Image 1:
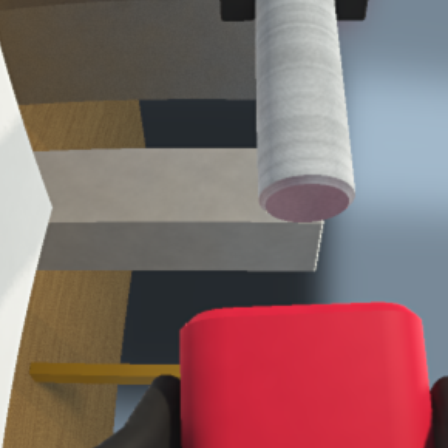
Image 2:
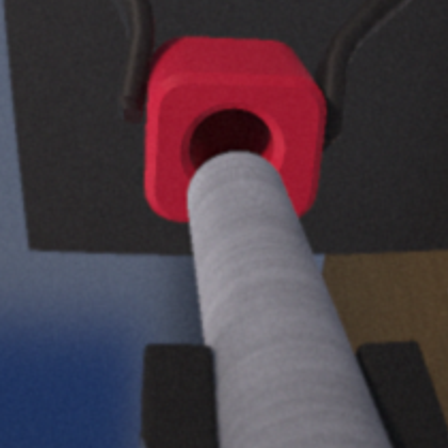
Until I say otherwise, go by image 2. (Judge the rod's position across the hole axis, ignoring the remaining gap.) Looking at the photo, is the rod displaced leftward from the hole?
Yes

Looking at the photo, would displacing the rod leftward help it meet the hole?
No

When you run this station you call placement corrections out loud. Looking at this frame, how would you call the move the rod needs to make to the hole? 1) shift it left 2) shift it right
2

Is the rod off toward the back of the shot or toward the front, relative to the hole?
Toward the front

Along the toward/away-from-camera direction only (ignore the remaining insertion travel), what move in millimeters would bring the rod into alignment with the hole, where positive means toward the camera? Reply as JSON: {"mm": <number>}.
{"mm": -1}

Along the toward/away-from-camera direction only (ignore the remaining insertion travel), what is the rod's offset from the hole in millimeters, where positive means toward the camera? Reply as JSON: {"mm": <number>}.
{"mm": 1}
